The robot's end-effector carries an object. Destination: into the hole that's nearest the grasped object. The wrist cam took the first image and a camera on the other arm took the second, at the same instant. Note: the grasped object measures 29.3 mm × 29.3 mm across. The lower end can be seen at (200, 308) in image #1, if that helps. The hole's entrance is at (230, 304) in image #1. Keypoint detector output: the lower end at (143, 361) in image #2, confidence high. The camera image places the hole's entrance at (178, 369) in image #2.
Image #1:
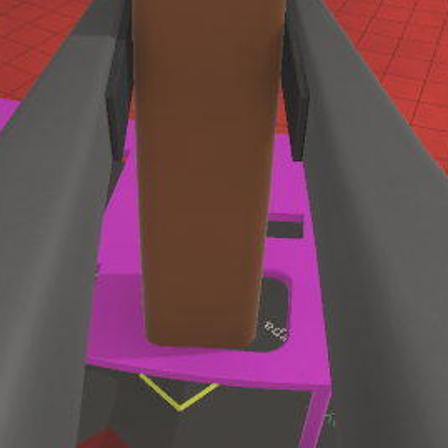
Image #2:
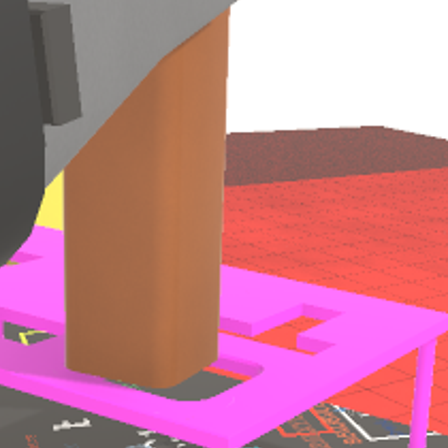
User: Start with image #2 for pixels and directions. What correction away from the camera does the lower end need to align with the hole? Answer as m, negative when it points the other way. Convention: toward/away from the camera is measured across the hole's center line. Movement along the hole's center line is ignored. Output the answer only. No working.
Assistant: -0.0020
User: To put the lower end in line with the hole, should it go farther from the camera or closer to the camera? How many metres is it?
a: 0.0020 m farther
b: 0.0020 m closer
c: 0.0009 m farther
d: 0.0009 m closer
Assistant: b
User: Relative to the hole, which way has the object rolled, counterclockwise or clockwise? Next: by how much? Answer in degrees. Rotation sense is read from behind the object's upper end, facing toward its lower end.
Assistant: 8° counterclockwise
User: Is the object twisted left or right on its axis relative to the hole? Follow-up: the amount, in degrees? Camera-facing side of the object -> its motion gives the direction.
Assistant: 8° right
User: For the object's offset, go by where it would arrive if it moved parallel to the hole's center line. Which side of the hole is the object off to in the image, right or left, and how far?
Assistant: Left, 8.5 mm
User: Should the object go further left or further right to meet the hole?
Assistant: right
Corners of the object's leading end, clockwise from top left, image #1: (150, 270), (250, 272), (256, 347), (143, 345)
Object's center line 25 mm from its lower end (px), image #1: (201, 250)
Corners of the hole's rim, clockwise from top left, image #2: (82, 372), (166, 340), (271, 367), (193, 404)
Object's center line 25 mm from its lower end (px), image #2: (144, 260)
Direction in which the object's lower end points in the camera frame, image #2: [-0.07, 0.94, 0.34]
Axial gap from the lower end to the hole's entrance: 0.0013 m
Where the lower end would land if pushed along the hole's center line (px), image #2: (143, 366)
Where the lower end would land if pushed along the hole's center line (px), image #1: (200, 310)
